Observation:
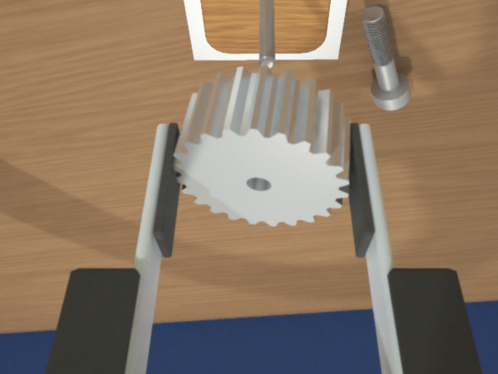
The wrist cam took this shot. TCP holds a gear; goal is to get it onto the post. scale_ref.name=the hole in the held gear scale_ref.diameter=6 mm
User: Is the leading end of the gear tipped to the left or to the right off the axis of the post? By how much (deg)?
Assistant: Right, 7.4°
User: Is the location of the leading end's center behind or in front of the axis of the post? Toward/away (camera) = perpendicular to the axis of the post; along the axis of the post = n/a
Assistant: In front
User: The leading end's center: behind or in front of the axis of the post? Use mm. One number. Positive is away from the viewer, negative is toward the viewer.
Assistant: -3.2
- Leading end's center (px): (268, 124)
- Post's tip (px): (267, 64)
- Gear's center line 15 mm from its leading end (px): (260, 172)
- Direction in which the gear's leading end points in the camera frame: [0.13, -0.79, 0.60]
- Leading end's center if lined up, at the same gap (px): (267, 132)
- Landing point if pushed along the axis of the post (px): (267, 56)
